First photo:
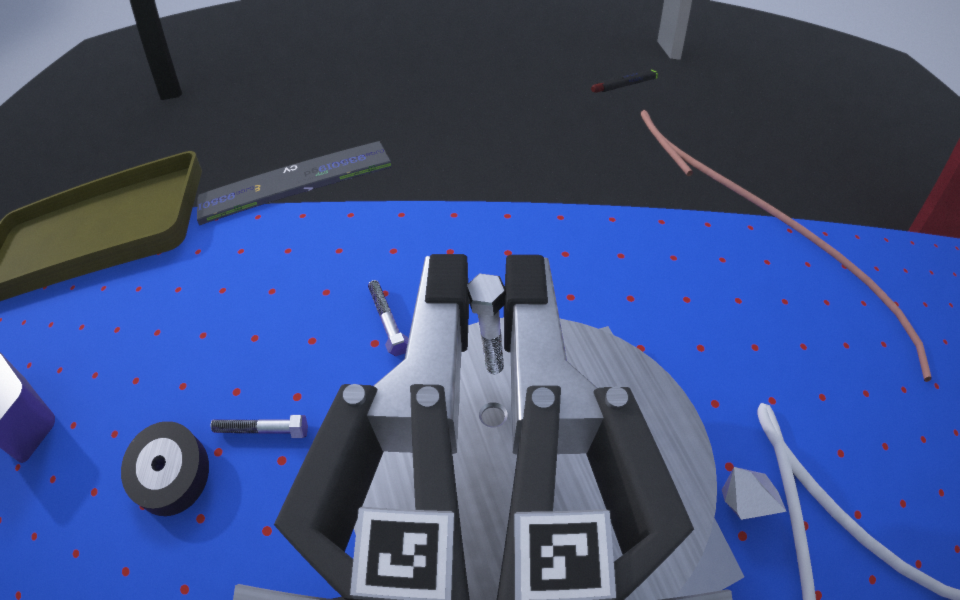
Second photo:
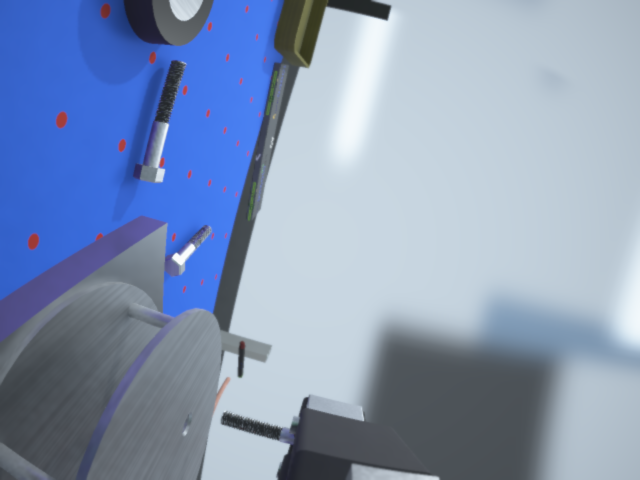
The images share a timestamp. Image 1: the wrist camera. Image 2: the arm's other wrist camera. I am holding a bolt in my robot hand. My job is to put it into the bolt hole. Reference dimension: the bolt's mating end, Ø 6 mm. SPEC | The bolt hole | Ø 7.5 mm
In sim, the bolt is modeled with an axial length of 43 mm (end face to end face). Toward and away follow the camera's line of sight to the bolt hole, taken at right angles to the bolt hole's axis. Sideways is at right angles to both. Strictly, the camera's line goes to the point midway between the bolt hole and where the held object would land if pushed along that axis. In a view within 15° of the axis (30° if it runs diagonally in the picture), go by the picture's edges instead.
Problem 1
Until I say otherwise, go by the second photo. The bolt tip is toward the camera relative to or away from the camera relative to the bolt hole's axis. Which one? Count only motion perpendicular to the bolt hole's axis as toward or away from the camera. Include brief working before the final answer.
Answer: The second photo: tip at (223, 417), bolt hole at (187, 424)
The first photo: tip at (494, 366), bolt hole at (493, 414)
Let g be the gap along the axis, d the offset away from the second photo's camera, and s the offset downward in the second photo
s ≈ -6.8 mm
In the second photo it looks 11.6 mm out along the axis: 0.98 g + 0.22 d + 0.01 s = 11.6
In the first photo it looks 15.4 mm out along the axis: 0.47 g + 0.74 d - 0.48 s = 15.4
Solving: g = 9.6 mm, d = 10.3 mm
So: away
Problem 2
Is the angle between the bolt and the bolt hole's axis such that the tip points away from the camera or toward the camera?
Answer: away
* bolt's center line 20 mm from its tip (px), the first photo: (491, 334)
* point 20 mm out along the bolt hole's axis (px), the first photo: (494, 382)
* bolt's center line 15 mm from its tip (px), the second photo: (261, 428)
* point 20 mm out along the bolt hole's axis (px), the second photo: (243, 442)
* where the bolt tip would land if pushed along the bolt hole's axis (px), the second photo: (198, 409)
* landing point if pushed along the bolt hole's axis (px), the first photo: (494, 382)
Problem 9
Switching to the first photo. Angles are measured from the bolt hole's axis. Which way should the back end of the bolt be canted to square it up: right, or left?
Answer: It should be canted right.
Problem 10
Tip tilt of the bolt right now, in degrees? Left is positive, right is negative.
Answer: -4°
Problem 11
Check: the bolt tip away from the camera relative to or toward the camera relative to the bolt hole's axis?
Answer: away
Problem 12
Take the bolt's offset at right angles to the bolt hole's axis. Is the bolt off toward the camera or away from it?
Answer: away
